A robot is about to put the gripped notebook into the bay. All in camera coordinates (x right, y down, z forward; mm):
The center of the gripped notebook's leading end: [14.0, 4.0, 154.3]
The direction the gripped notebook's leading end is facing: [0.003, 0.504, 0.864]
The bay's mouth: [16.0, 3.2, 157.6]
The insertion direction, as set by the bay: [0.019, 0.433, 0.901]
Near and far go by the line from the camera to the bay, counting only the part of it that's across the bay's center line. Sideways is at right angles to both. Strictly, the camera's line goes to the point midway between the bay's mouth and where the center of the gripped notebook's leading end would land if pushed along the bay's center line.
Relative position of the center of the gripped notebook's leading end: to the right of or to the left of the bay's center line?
Left

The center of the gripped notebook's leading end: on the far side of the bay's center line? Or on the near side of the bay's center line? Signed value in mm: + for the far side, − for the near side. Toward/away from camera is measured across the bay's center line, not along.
-2.4

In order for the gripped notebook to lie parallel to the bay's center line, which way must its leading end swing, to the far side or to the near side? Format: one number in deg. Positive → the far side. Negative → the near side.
+5
